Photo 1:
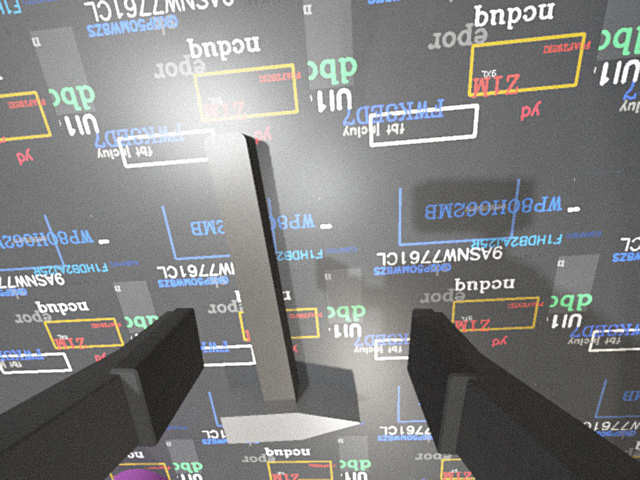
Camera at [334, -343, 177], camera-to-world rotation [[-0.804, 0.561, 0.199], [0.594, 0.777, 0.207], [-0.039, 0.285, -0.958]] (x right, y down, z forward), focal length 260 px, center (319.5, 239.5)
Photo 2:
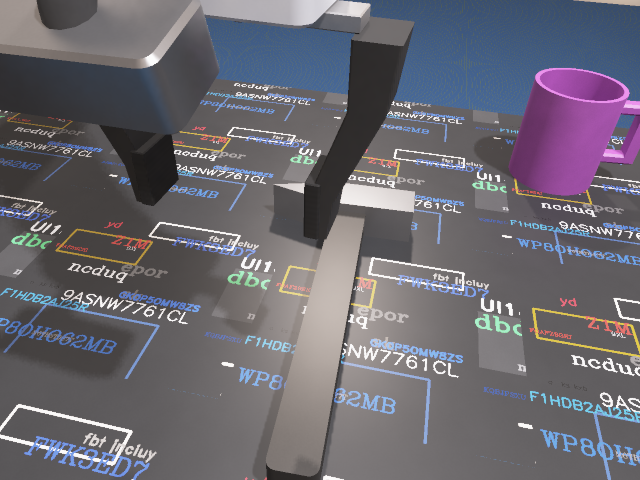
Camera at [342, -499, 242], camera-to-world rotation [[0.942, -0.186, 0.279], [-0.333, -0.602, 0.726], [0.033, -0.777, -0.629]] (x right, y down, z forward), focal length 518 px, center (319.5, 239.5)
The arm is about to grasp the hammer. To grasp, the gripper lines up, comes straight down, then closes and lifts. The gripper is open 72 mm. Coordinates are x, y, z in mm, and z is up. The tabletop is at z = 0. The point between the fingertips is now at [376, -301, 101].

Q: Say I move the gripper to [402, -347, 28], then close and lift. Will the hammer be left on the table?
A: Yes.

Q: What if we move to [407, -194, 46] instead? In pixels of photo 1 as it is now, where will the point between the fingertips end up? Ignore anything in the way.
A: [373, 421]

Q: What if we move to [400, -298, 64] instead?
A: [275, 318]

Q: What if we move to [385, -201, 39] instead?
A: [394, 391]

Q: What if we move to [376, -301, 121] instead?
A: [295, 388]

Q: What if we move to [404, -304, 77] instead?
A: [255, 330]

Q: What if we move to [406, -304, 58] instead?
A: [262, 310]

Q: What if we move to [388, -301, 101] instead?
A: [276, 355]

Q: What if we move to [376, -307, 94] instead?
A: [295, 315]
